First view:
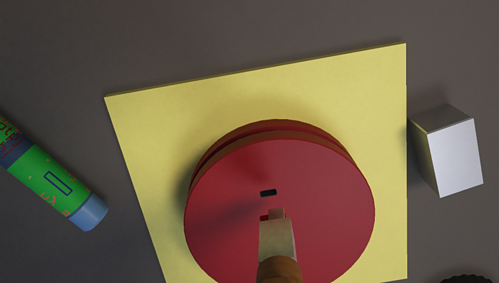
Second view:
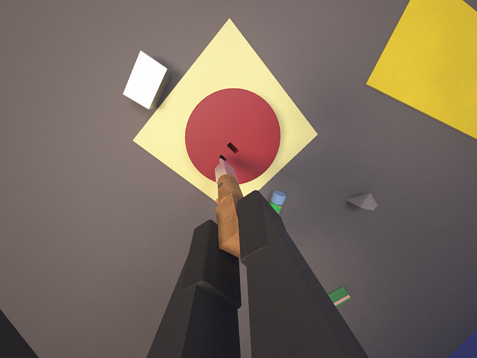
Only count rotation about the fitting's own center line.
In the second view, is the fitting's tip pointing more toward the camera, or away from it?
away

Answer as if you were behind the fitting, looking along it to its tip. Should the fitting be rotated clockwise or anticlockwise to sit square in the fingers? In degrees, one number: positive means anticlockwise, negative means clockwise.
-9

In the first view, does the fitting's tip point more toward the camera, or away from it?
away

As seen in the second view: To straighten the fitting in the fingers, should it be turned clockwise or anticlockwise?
clockwise
